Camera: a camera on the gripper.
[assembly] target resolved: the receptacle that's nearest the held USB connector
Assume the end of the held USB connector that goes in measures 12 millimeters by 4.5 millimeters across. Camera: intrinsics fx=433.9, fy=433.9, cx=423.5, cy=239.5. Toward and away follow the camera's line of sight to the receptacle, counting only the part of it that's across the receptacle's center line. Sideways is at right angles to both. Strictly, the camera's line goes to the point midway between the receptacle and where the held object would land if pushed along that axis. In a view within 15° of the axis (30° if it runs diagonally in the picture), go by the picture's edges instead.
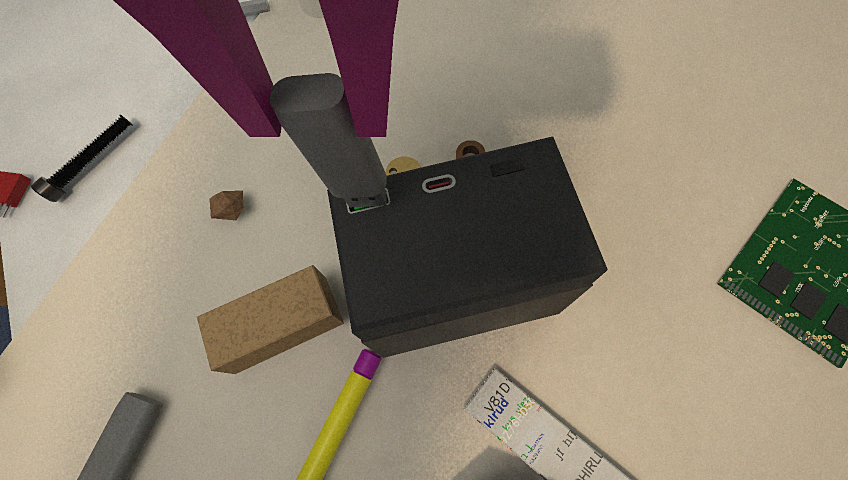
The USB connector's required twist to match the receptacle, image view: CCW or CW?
CCW

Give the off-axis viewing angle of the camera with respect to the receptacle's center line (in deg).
28 deg

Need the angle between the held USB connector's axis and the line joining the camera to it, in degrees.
29 deg

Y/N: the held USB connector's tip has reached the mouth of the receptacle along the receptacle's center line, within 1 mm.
Yes

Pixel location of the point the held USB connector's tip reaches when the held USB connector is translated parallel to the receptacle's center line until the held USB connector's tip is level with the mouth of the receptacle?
(368, 201)

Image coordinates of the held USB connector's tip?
(368, 200)

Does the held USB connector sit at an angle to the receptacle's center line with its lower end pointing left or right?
Right

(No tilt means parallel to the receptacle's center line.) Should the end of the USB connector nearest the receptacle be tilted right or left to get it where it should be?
left

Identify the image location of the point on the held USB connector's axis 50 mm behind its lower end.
(311, 100)

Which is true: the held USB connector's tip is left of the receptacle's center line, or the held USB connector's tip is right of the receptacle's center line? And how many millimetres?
0 mm

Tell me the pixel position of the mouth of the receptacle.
(367, 200)

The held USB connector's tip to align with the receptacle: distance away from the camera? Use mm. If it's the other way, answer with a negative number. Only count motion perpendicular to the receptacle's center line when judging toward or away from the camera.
0

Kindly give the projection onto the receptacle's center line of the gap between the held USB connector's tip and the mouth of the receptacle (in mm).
1 mm

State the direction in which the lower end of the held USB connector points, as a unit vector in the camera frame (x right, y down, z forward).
[0.12, 0.34, 0.93]

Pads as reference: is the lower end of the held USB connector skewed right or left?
Right
